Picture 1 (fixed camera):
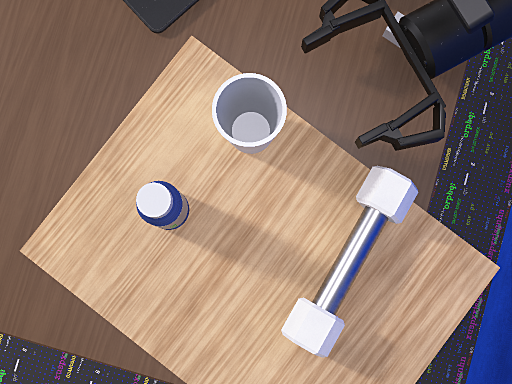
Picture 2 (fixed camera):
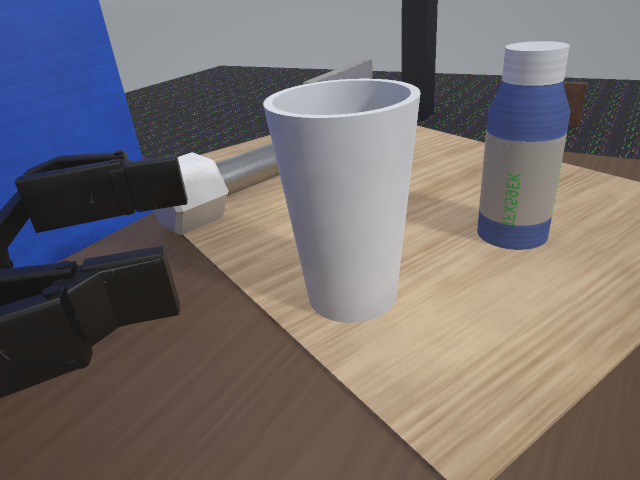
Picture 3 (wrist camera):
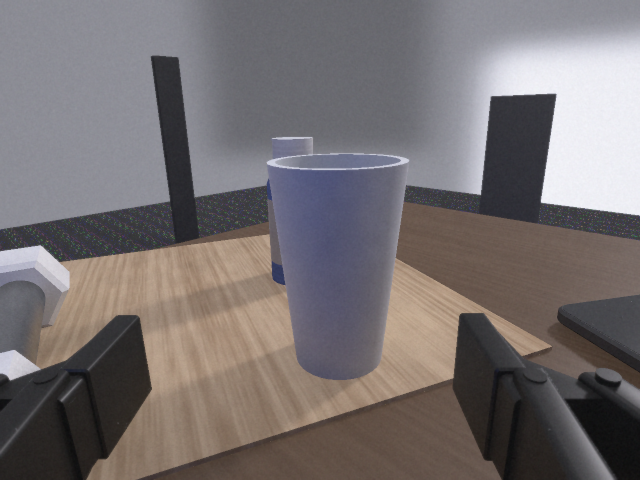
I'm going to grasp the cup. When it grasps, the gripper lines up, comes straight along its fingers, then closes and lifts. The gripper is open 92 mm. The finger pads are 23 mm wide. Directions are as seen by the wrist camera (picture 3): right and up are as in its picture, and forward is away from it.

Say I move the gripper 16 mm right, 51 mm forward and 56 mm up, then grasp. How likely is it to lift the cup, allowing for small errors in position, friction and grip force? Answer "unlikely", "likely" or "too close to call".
likely
